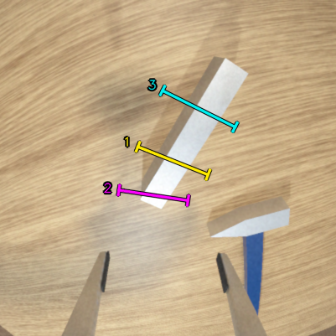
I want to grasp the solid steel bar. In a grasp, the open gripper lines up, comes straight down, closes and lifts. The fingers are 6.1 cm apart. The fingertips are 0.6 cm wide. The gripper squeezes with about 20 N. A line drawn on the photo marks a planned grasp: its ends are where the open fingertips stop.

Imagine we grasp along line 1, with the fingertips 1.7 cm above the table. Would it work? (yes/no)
yes
